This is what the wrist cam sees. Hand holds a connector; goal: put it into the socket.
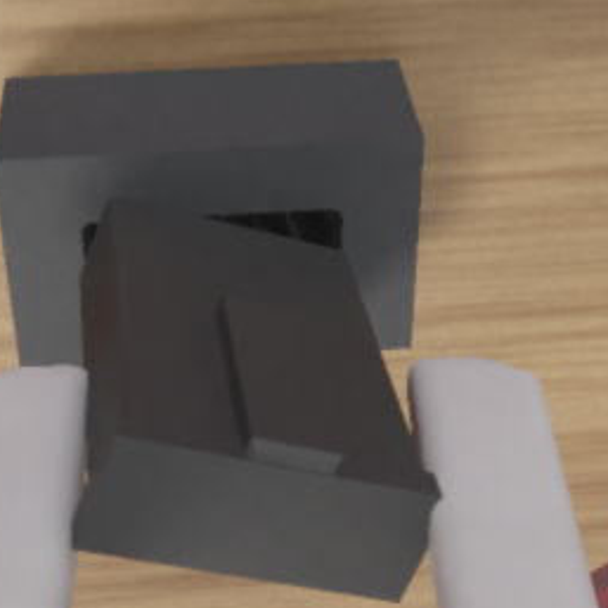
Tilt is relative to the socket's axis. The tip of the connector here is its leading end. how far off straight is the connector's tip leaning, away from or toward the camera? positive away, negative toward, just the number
+4°
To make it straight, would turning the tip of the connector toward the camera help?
Yes
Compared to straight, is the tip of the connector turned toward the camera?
No
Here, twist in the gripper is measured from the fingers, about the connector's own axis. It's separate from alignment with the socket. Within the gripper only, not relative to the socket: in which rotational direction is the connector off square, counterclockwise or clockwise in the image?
Clockwise
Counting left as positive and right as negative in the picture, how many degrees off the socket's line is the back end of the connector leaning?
-4°
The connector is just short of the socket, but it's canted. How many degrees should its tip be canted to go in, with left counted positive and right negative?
-4°
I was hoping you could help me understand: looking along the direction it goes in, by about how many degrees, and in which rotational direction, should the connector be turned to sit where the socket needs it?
22° counterclockwise
